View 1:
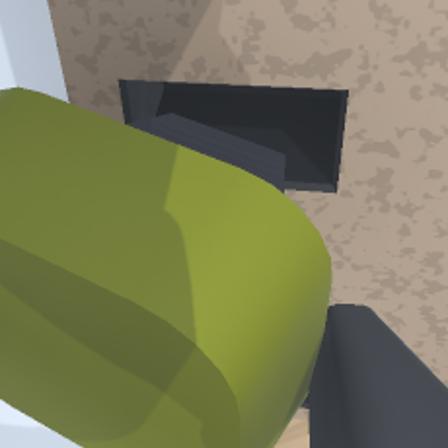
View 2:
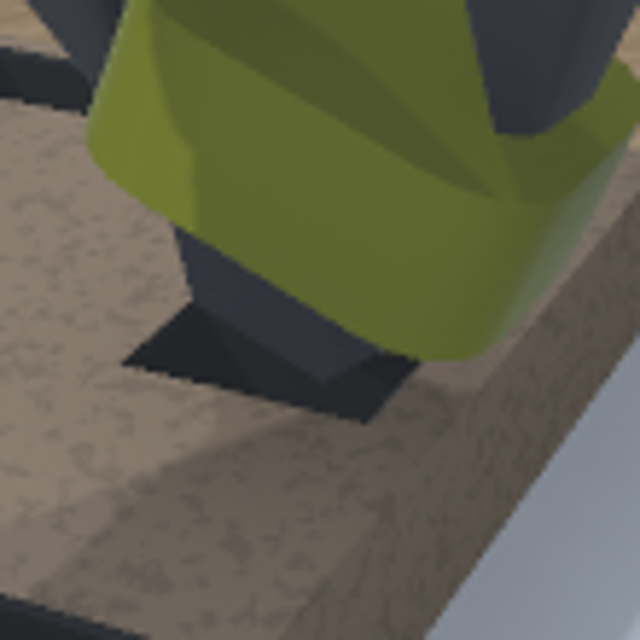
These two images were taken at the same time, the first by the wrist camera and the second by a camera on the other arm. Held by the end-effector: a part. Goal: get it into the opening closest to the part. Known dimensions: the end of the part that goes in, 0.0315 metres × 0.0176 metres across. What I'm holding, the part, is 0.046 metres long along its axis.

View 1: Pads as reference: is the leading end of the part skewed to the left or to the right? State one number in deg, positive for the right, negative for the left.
30
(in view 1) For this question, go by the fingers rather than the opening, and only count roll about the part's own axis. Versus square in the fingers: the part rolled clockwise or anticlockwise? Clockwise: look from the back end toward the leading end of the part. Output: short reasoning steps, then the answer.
Across its leading end, its midline runs from (173, 139) to (283, 181)
Square in the fingers, that would run from (173, 132) to (282, 187)
So it's rolled about 8° anticlockwise
Answer: anticlockwise
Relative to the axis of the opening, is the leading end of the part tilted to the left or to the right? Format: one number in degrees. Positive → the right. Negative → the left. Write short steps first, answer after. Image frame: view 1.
Leading end at (226, 159)
30 mm back along its center line: (124, 286)
If it were straight, that would be at (192, 305)
The difference has a component of 71.2 px to the left
At about 6.77 px/mm, that's 71.2 / 6.77 = 10.5 mm
Its back end leans asin(10.5 / 30) = 20° that way, so its leading end points to the right
Answer: 20
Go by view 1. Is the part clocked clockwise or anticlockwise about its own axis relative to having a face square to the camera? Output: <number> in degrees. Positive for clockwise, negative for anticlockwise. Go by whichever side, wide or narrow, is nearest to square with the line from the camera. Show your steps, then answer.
Across its leading end, its midline runs from (173, 139) to (283, 181)
Square to the camera, that would run from (177, 119) to (275, 199)
So it's rolled about 27° anticlockwise
Answer: -27
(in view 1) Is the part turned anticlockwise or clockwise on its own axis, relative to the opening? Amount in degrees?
1° clockwise
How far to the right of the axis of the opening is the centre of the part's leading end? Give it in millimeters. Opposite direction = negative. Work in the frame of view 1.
0.2
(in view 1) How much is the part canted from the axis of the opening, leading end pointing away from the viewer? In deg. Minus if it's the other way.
-4
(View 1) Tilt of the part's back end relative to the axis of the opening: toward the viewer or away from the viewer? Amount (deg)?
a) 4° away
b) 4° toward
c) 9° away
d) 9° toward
a
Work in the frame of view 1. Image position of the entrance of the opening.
(230, 138)
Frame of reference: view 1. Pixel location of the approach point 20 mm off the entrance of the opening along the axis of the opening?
(209, 228)
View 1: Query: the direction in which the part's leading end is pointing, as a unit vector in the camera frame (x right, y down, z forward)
[0.57, -0.72, 0.39]
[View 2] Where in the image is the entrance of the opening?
(277, 356)
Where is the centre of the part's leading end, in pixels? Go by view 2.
(277, 323)
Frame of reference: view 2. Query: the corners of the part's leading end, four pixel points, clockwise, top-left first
(192, 301), (233, 267), (361, 346), (323, 383)
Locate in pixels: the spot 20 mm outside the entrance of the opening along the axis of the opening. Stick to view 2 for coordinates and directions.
(277, 220)
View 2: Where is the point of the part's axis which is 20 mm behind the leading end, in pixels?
(328, 205)
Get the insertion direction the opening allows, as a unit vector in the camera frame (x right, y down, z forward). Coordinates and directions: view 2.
[-0.01, 0.90, 0.43]
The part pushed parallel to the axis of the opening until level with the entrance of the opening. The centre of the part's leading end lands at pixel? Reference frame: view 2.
(277, 356)
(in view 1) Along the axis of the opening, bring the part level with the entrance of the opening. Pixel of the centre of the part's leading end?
(231, 139)
